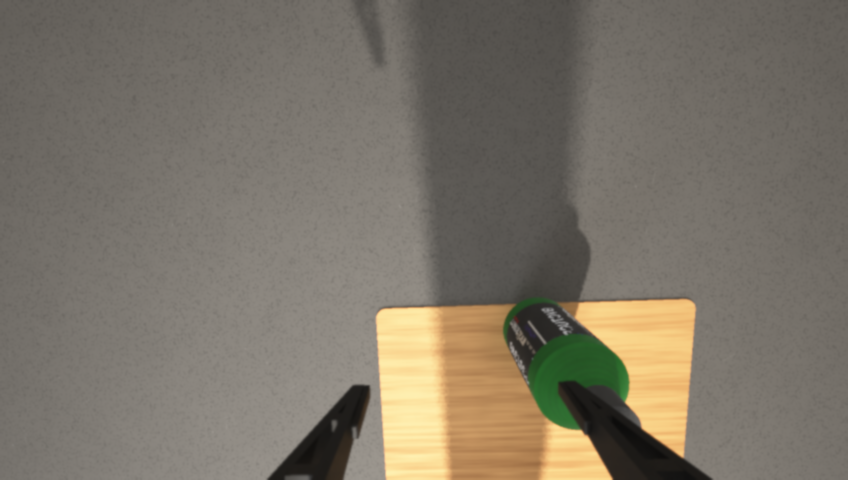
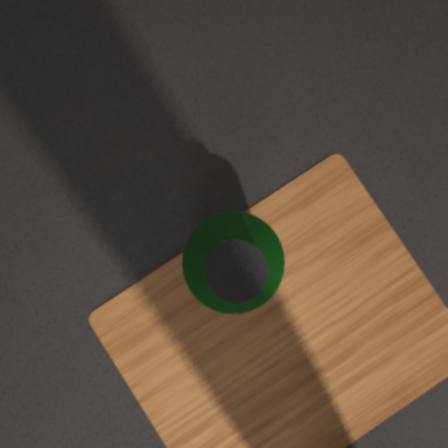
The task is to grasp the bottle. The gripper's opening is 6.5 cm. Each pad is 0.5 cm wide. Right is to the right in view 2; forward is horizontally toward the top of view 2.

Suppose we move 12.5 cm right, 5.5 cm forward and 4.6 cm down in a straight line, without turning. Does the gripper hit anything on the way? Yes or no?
No
